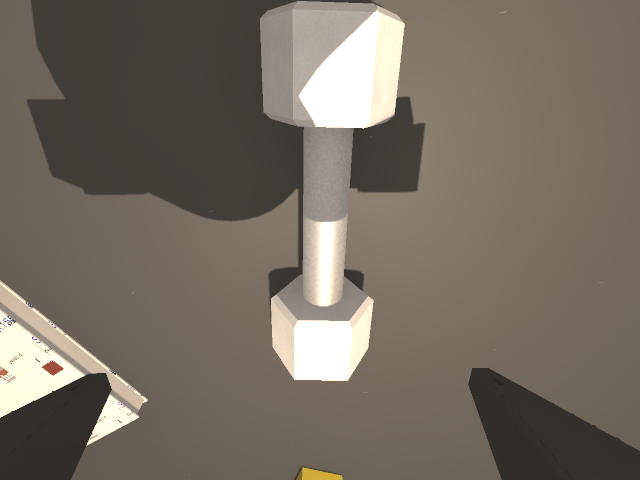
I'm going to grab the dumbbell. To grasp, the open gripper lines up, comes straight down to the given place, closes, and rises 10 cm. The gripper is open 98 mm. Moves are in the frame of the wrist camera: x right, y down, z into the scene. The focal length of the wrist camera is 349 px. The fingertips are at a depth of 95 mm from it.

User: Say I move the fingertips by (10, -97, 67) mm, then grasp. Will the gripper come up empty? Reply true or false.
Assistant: true
